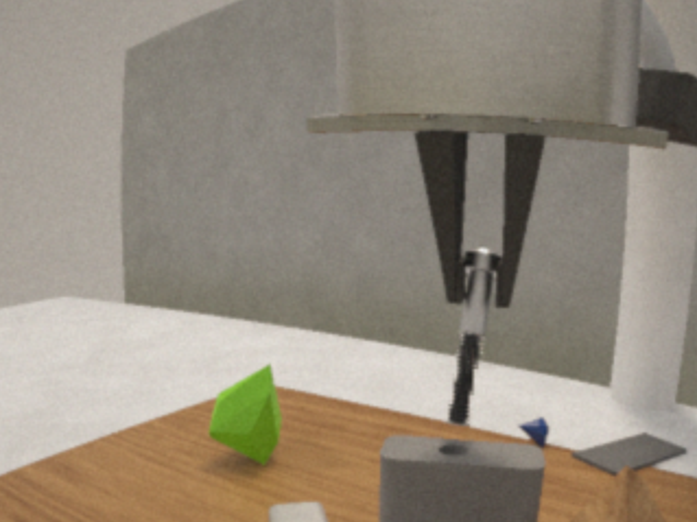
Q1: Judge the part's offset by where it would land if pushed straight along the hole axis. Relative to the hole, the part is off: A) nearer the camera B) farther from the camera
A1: B

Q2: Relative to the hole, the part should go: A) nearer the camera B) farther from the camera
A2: A

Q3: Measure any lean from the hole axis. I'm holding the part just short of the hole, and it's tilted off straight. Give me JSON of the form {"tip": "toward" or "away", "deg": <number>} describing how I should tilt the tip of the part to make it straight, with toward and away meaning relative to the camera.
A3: {"tip": "away", "deg": 15}

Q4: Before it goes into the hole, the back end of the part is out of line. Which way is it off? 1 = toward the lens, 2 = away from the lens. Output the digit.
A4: 2

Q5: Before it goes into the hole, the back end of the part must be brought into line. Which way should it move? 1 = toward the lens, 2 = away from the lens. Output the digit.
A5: 1

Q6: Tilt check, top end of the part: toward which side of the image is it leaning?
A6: Right

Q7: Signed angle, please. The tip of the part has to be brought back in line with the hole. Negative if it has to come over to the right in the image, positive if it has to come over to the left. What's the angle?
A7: -6°

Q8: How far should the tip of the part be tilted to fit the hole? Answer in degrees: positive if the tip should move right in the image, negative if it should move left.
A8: +6°
